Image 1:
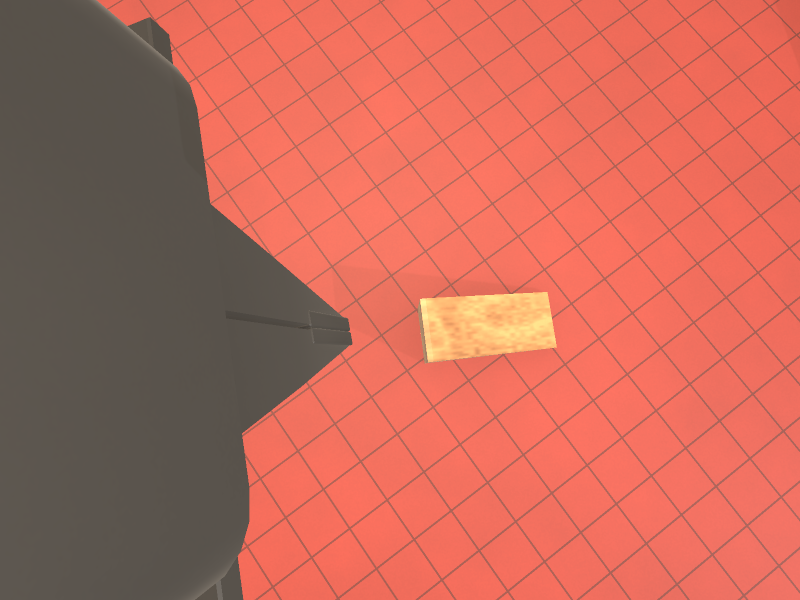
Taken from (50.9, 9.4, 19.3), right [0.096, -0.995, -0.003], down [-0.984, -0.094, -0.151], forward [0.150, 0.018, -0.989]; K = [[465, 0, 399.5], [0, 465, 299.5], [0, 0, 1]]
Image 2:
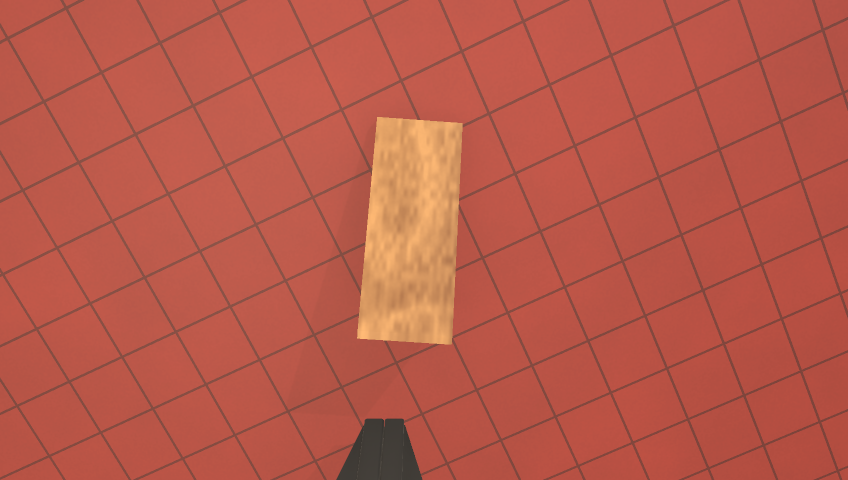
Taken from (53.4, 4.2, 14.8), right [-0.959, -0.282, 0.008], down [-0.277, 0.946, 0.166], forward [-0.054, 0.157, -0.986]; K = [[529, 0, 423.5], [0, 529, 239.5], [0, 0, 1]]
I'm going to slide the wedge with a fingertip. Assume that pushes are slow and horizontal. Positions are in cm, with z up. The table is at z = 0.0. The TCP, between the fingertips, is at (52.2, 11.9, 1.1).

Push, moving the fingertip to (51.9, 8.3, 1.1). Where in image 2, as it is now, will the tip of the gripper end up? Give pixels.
(431, 313)

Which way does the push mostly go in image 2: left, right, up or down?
up

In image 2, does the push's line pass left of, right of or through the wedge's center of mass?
Right of it

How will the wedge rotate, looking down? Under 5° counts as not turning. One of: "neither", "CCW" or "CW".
CCW
